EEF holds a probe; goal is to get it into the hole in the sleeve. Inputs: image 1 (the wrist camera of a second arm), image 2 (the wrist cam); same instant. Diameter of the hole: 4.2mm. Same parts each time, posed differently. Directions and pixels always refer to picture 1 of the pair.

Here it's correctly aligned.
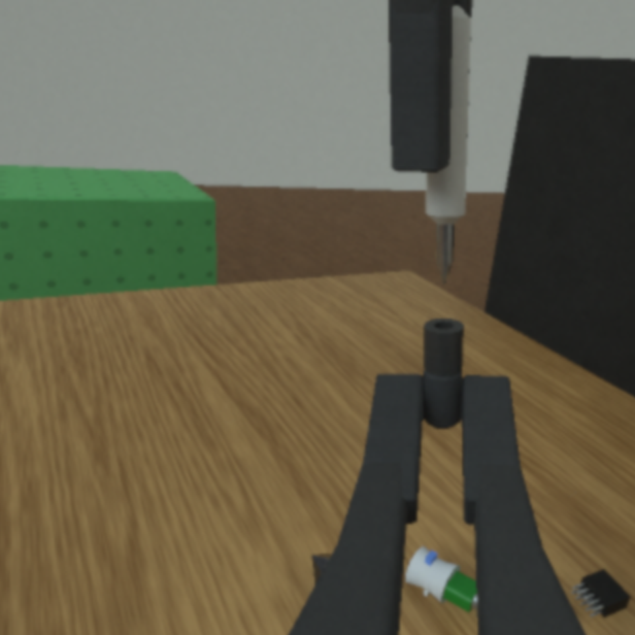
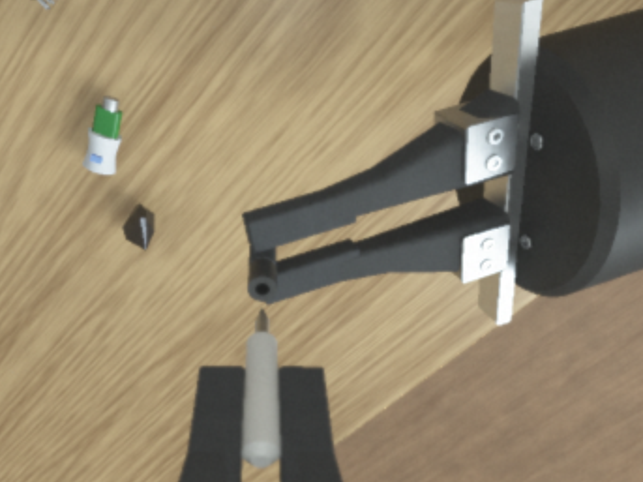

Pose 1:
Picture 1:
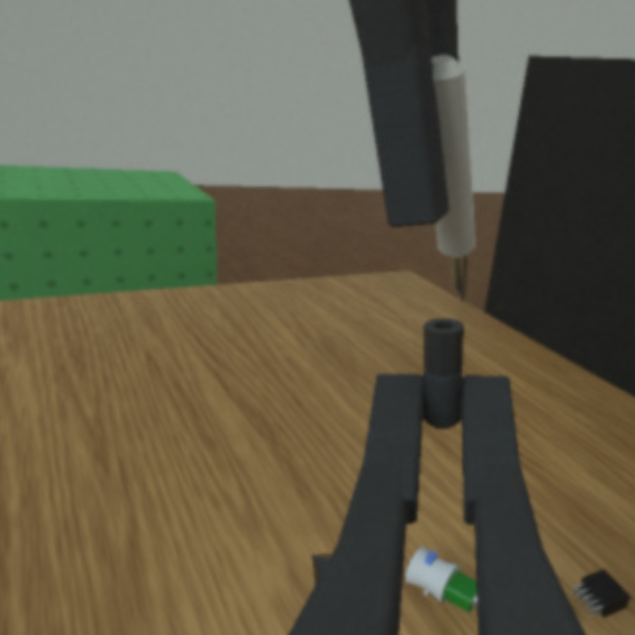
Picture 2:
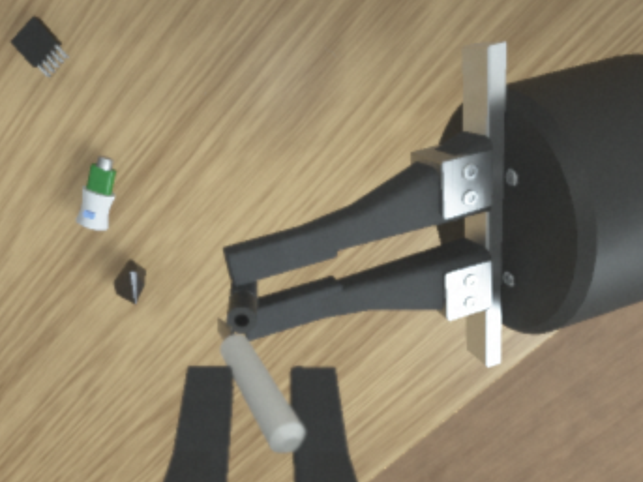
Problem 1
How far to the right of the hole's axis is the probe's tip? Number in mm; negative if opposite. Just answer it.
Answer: 3.8
